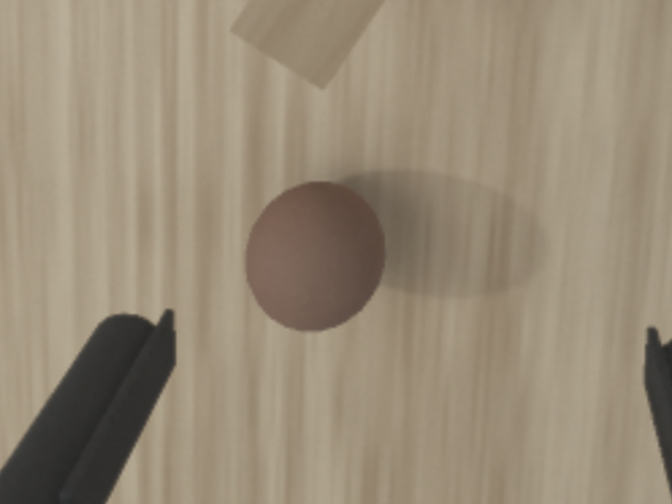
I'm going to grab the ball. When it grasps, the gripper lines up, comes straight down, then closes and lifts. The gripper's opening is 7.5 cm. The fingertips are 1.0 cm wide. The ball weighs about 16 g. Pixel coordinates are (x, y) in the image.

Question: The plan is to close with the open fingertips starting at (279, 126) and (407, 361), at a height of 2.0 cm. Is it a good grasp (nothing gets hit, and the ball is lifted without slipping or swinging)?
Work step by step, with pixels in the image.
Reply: Way in: clear.
The fingers overlap it by 1.7 cm from their tips.
Width at the pads: 3.5 cm
Once gripped, the pads press on it about 15° from head-on.
Weight: about 16 g
Center of mass: (316, 254), 0.9 cm horizontally from the middle of where it's gripped
The pads can hold that.
Answer: Yes.
